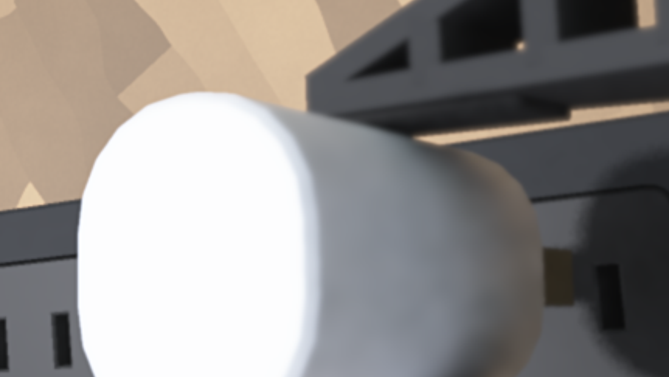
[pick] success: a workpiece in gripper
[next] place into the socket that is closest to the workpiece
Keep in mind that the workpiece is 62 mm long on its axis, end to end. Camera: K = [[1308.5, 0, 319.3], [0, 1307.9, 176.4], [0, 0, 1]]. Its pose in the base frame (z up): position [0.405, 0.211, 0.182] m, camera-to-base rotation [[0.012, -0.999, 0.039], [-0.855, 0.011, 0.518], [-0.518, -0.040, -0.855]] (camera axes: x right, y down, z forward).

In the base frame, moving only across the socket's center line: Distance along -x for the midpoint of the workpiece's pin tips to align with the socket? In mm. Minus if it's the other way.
2.4
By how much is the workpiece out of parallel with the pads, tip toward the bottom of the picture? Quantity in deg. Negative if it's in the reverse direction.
3
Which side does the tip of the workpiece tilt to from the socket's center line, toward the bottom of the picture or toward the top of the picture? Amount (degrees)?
Down, 3°
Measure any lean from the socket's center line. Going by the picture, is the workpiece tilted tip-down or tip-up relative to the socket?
tip-down
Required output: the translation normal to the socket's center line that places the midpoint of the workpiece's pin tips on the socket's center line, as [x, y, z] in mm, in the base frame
[-2.4, -3.1, 0.0]
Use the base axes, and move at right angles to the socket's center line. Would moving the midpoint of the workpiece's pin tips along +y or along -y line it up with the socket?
-y
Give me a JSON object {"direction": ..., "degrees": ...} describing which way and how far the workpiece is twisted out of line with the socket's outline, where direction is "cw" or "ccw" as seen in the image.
{"direction": "cw", "degrees": 2}
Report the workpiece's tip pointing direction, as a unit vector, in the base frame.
[-0.05, 0.00, -1.00]
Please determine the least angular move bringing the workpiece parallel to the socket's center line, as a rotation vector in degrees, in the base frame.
[0, -3, 0]
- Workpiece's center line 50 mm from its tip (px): (276, 268)
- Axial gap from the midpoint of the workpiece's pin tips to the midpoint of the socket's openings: 5.3 mm
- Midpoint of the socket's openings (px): (557, 301)
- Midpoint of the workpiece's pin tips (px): (515, 280)
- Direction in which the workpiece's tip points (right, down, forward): [0.52, 0.09, 0.85]
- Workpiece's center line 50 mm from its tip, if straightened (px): (278, 297)
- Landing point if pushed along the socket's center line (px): (532, 279)
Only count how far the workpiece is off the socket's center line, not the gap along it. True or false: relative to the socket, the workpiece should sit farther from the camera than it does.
False
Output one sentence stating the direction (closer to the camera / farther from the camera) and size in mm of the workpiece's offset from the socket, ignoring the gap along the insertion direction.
The workpiece is 2.8 mm farther from the camera.
